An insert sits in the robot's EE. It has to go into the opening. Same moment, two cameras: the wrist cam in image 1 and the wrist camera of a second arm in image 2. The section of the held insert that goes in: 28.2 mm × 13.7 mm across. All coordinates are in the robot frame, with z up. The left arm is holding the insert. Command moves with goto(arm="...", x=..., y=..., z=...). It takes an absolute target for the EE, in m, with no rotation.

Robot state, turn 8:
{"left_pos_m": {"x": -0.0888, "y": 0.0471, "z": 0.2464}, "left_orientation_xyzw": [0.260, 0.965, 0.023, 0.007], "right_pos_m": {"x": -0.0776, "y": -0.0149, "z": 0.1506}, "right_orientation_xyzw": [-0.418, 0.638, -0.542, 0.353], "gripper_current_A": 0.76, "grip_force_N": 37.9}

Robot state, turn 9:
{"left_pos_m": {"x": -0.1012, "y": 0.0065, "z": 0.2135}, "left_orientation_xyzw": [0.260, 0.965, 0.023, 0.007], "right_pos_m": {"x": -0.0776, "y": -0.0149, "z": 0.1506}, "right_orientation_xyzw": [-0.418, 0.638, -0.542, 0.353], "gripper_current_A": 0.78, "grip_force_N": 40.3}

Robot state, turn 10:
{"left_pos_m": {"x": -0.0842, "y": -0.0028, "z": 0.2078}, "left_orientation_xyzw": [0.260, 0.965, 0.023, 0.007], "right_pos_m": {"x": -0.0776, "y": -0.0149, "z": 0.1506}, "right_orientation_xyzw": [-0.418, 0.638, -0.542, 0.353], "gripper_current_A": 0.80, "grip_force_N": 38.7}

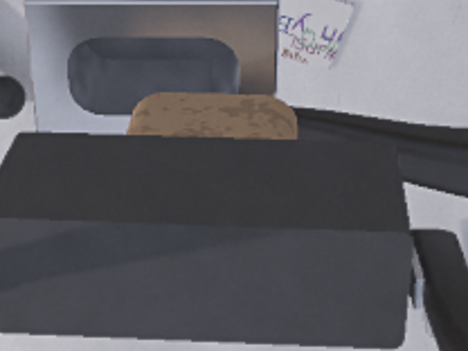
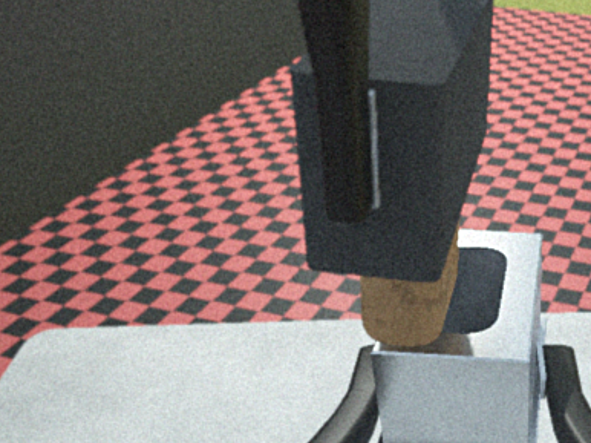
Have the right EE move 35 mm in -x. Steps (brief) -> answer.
Now at {"x": -0.0776, "y": -0.0149, "z": 0.1506}
Move by {"x": -0.0350, "y": 0.0000, "z": 0.0000}
x: -0.0776 - 0.0350 = -0.1126
y: -0.0149 + 0.0000 = -0.0149
z: 0.1506 + 0.0000 = 0.1506
Answer: goto(arm="right", x=-0.1126, y=-0.0149, z=0.1506)
